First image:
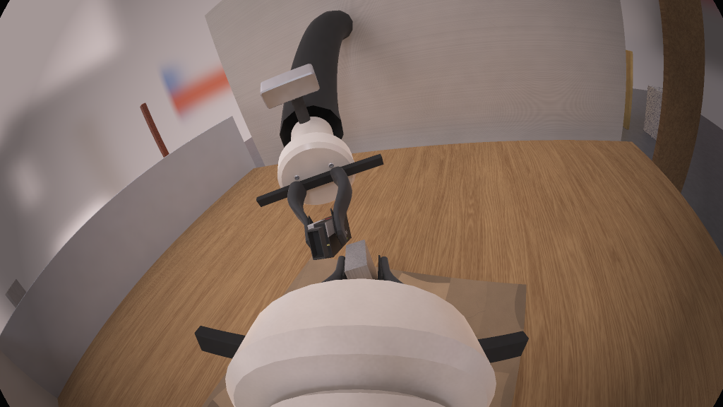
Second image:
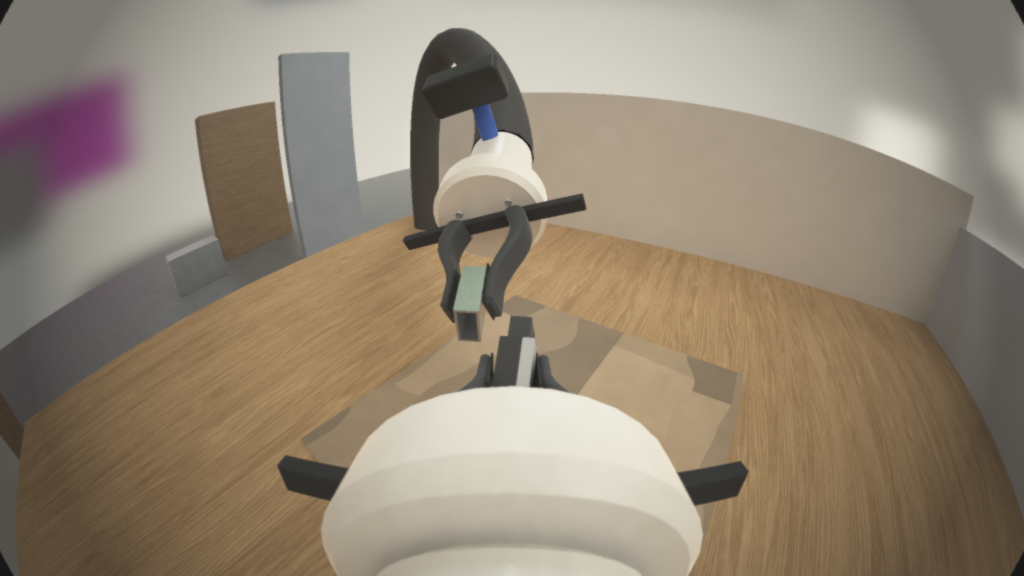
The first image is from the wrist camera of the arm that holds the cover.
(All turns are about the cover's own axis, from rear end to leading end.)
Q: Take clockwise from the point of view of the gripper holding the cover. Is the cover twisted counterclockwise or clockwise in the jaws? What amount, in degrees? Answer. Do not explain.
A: counterclockwise, 19.6°
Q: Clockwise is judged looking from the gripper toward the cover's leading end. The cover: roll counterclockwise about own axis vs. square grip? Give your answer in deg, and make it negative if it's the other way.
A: 19.6
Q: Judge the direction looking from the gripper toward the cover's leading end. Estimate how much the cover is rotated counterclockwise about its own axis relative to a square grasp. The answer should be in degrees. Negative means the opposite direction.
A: 19.6
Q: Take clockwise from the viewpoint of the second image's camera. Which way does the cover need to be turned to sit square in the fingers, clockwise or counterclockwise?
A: counterclockwise
